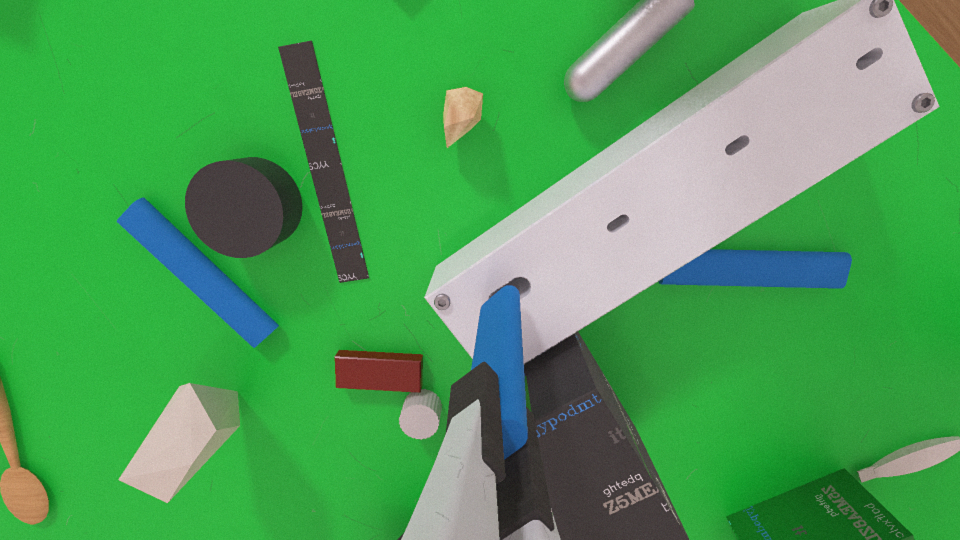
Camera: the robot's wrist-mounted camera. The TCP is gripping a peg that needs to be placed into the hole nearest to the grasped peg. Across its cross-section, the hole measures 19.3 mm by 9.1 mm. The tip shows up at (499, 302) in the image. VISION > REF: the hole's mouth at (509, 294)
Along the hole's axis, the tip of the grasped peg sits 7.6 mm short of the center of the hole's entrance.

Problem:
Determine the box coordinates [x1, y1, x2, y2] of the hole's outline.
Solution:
[488, 277, 531, 310]
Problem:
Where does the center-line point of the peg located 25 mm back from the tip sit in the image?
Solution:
(498, 328)
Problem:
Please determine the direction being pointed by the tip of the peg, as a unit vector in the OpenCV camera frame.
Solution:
[0.06, -0.30, 0.95]
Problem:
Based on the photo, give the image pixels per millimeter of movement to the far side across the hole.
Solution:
2.3
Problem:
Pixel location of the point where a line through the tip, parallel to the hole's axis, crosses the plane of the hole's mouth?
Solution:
(499, 296)
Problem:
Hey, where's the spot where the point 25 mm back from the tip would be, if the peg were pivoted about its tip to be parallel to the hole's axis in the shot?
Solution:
(501, 327)
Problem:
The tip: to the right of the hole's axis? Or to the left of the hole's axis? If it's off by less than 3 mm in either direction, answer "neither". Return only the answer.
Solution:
left
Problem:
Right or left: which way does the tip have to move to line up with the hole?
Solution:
right
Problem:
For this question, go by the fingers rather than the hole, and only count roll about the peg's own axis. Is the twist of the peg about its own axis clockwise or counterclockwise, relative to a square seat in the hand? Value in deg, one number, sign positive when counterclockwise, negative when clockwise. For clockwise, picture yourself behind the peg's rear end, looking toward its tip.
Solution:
3
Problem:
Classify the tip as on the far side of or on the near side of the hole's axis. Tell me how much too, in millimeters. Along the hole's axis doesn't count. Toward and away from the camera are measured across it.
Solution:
far side, 0.5 mm
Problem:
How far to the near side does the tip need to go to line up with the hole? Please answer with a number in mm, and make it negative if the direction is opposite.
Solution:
0.5
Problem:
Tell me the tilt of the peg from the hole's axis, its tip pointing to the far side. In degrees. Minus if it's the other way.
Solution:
-1
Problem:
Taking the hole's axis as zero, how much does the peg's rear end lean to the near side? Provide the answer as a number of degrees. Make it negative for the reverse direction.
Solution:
-1
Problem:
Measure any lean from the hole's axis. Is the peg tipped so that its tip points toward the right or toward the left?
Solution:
Its tip points toward the right.
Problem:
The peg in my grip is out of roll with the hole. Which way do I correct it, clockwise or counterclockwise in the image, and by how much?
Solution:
Clockwise, by 7°.
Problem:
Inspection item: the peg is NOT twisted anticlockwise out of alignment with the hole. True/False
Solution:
False
